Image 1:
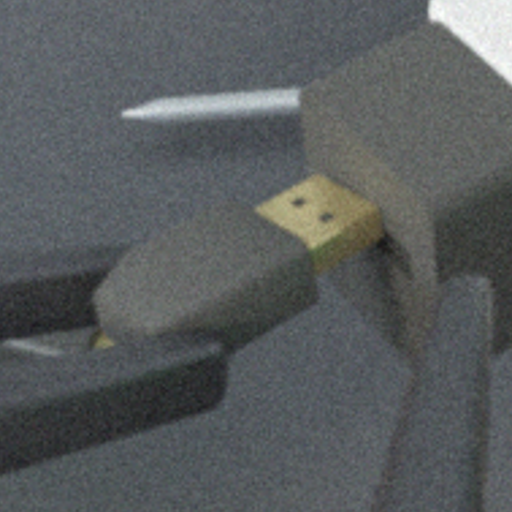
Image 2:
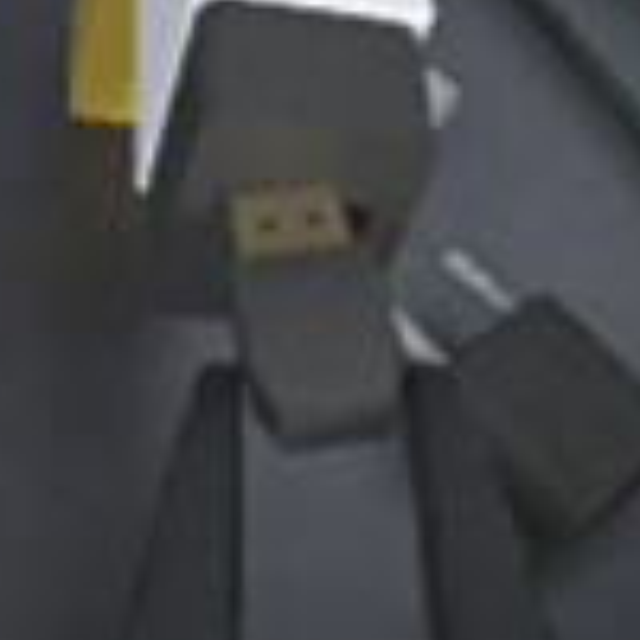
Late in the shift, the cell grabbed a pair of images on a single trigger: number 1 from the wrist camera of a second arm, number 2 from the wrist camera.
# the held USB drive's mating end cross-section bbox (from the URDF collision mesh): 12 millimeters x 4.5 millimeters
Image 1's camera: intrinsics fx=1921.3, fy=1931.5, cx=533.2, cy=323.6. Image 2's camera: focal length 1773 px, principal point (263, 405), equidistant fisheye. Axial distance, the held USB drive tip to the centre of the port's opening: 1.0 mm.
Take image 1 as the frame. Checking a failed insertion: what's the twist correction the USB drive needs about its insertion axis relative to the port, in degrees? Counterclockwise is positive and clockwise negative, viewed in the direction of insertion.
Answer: -14°
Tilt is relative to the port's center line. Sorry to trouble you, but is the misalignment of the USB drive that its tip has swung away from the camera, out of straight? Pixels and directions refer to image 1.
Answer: Yes
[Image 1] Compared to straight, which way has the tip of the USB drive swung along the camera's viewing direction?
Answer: Away from the camera
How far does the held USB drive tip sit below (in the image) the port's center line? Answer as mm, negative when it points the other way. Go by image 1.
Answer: -5.4
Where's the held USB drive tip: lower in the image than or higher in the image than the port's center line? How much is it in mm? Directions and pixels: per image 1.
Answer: 5.4 mm higher
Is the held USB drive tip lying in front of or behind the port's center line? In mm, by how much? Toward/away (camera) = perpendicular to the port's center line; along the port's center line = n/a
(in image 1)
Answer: 0.9 mm behind
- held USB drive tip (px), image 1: (351, 204)
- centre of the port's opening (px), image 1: (381, 238)
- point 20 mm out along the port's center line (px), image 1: (244, 317)
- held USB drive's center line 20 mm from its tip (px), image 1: (221, 279)
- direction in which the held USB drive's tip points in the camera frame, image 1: [0.72, -0.47, 0.52]
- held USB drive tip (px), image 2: (281, 202)
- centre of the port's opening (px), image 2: (315, 215)
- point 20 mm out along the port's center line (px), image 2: (327, 353)
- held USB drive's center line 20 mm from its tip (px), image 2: (314, 330)
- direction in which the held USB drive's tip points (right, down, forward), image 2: [-0.17, -0.76, 0.63]
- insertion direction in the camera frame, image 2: [-0.05, -0.82, 0.57]
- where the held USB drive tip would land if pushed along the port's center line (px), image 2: (281, 196)
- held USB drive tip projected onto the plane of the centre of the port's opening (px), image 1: (357, 201)
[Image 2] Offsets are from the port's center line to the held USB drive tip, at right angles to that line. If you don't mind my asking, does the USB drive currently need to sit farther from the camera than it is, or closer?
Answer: farther
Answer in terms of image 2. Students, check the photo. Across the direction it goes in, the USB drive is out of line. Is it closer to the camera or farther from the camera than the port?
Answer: Closer
